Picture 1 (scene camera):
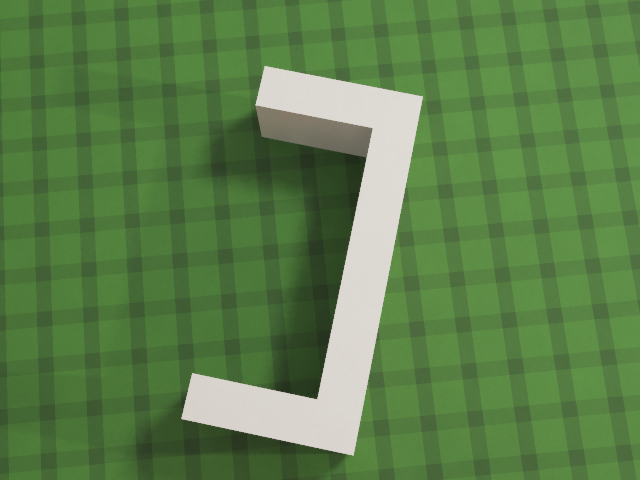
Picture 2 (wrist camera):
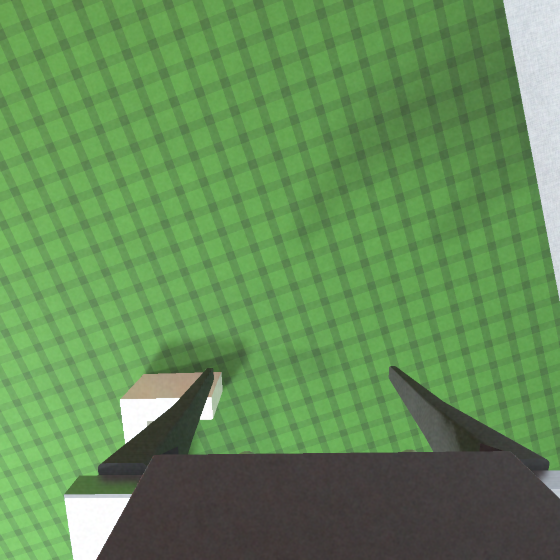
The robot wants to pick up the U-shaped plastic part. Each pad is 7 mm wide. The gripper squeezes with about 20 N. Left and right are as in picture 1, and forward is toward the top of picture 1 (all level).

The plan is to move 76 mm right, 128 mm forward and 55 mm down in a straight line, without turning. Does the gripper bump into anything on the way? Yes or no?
Yes
